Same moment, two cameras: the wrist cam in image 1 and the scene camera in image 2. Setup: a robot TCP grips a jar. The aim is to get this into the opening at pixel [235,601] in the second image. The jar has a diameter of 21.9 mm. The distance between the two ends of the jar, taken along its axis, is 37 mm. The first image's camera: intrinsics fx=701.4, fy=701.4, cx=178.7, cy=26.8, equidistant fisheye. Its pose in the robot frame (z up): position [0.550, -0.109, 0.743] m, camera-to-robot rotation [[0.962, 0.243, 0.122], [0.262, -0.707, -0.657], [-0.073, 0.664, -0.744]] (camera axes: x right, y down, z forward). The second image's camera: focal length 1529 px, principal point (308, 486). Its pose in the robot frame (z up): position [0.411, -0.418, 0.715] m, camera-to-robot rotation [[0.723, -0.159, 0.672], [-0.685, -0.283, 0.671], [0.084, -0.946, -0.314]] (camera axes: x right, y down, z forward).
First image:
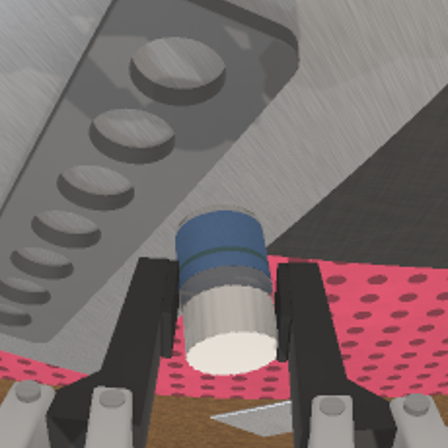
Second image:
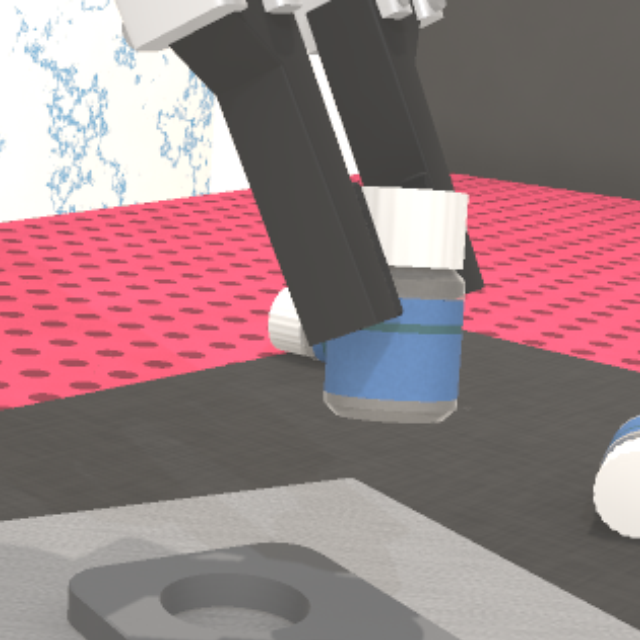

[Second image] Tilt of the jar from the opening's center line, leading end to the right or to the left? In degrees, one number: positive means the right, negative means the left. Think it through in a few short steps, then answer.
Leading end at (389, 416)
30 mm back along its center line: (401, 233)
If it were straight, that would be at (407, 235)
The difference has a component of 5.7 px to the left
At about 6.24 px/mm, that's 5.7 / 6.24 = 0.9 mm
Its back end leans asin(0.9 / 30) = 2° that way, so its leading end points to the right
=> 2
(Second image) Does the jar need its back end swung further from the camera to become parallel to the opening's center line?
No
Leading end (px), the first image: (217, 226)
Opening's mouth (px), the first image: (177, 73)
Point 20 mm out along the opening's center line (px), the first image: (171, 131)
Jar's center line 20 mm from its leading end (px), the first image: (226, 292)
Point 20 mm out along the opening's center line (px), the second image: (243, 491)
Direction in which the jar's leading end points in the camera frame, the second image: [-0.06, 0.99, 0.15]
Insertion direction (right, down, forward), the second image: [-0.08, 0.95, 0.31]
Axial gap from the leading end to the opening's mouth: 34.7 mm
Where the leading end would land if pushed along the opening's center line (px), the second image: (368, 609)
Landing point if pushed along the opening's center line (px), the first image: (222, 123)
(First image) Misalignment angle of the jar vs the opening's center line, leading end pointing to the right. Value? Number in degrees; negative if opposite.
-7
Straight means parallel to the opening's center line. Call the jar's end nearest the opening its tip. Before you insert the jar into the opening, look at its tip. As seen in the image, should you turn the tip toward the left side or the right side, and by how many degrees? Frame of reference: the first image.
The right side, 7 degrees
